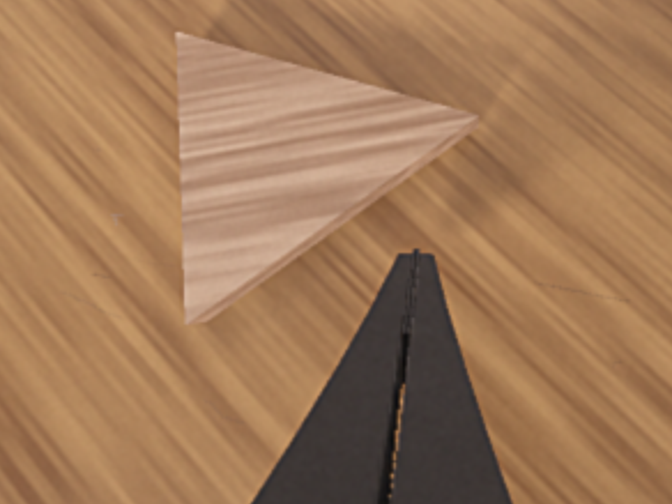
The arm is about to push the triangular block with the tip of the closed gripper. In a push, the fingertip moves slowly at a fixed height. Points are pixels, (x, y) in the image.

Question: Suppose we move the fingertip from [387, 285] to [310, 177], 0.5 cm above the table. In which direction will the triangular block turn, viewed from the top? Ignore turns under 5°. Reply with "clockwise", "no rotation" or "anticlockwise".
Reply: no rotation
